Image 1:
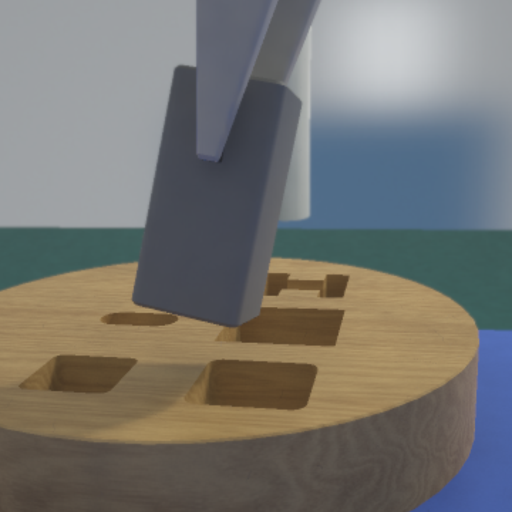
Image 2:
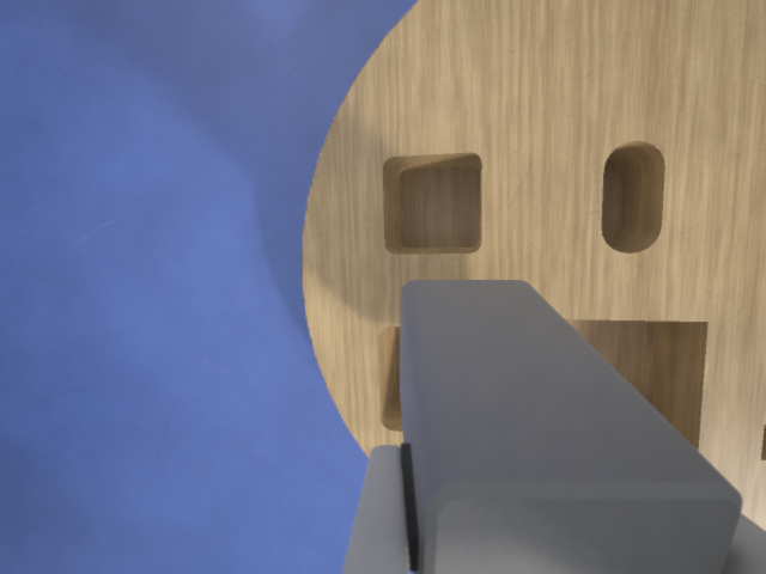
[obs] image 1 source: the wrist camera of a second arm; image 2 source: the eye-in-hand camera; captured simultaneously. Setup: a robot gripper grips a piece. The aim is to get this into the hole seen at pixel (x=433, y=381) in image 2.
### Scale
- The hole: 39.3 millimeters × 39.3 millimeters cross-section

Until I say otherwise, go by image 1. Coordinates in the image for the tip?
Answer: (197, 310)

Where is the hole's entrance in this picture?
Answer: (253, 382)

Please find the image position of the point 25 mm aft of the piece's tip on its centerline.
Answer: (211, 239)

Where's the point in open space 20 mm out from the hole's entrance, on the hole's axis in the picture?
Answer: (252, 325)

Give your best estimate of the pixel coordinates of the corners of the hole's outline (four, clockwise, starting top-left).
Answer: (210, 358), (319, 364), (305, 411), (180, 403)

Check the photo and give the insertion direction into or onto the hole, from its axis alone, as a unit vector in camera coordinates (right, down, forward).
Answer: [0.03, 0.97, 0.25]

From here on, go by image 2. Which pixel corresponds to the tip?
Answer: (462, 338)

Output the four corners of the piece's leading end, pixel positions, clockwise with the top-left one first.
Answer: (404, 282), (528, 282), (516, 390), (403, 390)

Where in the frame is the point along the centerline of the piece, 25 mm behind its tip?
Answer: (480, 383)

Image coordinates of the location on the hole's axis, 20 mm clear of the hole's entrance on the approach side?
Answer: (428, 404)

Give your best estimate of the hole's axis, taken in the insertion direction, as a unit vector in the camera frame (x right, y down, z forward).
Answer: [0.20, -0.14, 0.97]

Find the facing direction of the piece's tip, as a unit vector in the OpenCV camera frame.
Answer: [0.00, -0.32, 0.95]

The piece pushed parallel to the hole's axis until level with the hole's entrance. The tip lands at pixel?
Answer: (463, 323)

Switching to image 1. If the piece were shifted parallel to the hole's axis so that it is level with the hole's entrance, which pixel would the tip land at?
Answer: (199, 367)

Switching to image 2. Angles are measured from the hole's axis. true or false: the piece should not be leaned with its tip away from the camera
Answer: false

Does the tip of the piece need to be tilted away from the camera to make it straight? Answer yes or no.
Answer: yes

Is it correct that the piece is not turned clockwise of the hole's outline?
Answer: No

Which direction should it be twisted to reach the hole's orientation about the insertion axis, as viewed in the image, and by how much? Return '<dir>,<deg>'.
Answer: counterclockwise,2

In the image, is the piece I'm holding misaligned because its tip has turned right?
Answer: No

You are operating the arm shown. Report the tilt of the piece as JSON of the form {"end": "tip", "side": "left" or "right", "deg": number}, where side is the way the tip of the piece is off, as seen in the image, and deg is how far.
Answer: {"end": "tip", "side": "left", "deg": 12}

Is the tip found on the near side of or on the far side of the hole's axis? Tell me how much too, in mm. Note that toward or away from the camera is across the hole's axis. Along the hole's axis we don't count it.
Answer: 22.8 mm to the near side

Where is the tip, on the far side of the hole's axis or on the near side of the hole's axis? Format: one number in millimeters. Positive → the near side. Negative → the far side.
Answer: +22.8
